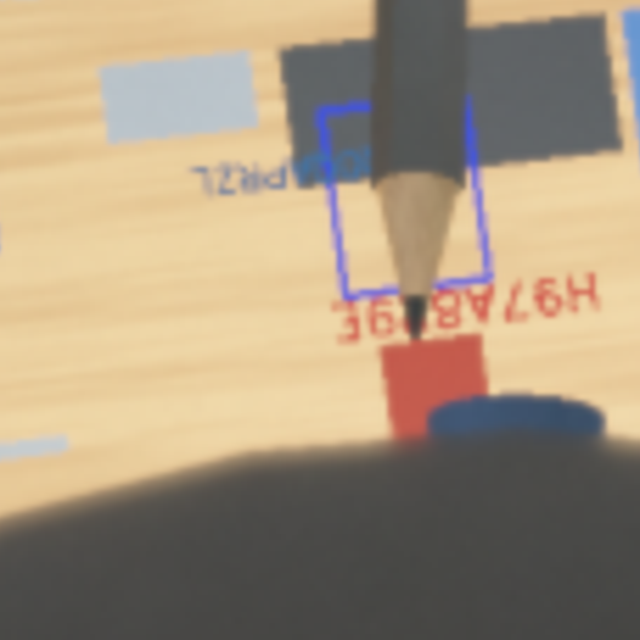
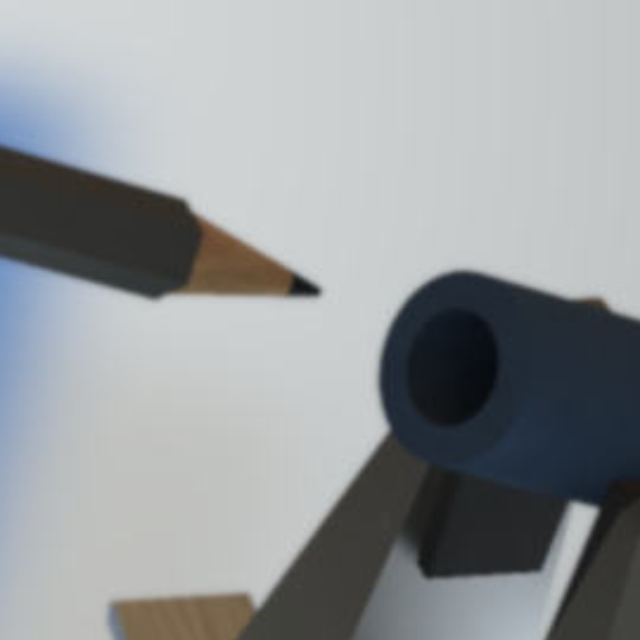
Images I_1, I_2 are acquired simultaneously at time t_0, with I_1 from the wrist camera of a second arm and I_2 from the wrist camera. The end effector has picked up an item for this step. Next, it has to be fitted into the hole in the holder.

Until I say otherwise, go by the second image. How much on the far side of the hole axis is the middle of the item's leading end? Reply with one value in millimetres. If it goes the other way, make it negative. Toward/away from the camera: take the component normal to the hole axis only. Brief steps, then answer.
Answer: The second image: leading end at (318,292), hole at (450,366)
The first image: leading end at (415,338), hole at (516,418)
Let g be the gap along the axis, d the offset away from the second image's camera, and s the offset downward in the second image
s ≈ -2.9 mm
In the second image it looks 10.7 mm out along the axis: 0.75 g + 0.66 d + 0.01 s = 10.7
In the first image it looks -8.9 mm across the axis (right is positive): -0.84 d + 0.54 s = -8.9
Solving: g = 6.6 mm, d = 8.7 mm
=> 8.7

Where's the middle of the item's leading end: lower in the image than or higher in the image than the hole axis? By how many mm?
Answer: Higher, 2.9 mm
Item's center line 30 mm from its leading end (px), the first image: (420,32)
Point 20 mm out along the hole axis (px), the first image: (516,208)
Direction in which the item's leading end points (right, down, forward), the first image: [0.00, 0.96, -0.28]
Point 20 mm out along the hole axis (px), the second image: (234,306)
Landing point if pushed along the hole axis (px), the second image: (385,311)
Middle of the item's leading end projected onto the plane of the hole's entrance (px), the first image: (414,411)
